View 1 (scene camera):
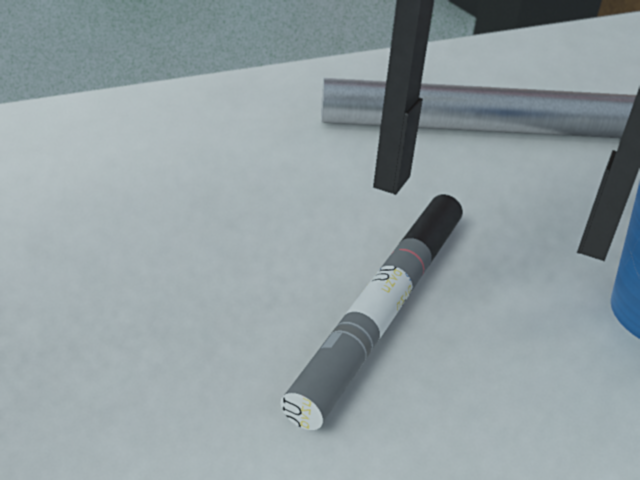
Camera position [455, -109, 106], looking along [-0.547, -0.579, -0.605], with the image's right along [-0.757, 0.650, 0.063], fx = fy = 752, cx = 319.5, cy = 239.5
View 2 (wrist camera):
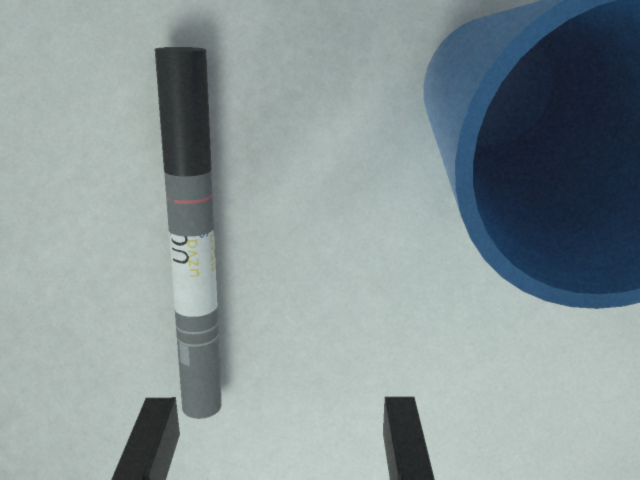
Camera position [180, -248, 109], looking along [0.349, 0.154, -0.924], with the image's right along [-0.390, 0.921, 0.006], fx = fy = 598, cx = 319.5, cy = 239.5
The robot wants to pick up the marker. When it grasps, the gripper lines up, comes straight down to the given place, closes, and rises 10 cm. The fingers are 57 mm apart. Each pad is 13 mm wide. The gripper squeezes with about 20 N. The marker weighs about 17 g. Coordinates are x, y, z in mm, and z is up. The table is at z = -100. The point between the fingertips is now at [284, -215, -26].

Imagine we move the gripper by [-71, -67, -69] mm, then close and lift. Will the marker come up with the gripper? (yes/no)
yes

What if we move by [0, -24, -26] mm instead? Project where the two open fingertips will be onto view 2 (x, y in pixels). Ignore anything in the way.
[122, 336] and [305, 335]

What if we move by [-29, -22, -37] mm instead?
[163, 246] and [345, 246]

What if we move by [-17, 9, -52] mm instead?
[249, 290] and [412, 289]

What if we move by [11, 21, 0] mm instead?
[235, 467] and [432, 467]

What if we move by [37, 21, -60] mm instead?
[231, 402] and [374, 402]

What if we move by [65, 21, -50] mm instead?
[206, 472] and [349, 471]

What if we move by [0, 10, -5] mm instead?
[214, 414] and [412, 413]
